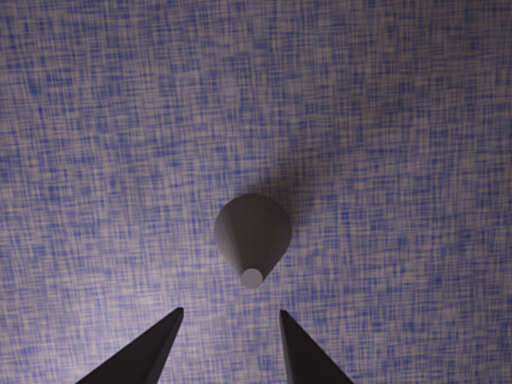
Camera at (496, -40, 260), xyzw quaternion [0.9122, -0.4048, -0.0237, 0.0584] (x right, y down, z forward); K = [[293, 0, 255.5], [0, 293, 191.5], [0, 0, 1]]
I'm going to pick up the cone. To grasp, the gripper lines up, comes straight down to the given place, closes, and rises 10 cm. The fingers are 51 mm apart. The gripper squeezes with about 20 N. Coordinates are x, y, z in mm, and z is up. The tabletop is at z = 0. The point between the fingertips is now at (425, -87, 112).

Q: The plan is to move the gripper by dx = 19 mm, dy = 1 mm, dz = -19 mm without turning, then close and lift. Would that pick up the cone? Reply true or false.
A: true

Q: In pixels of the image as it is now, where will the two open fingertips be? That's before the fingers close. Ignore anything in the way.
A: (210, 272) and (296, 274)

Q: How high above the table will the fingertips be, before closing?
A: 93 mm

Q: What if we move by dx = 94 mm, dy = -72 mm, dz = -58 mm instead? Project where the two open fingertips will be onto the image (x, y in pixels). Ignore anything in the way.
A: (363, 240) and (433, 242)

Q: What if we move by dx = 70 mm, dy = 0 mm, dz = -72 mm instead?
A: (267, 196) and (334, 198)

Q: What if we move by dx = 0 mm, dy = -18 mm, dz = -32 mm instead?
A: (217, 304) and (296, 306)

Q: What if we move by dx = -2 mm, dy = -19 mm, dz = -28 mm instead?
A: (216, 309) and (296, 311)
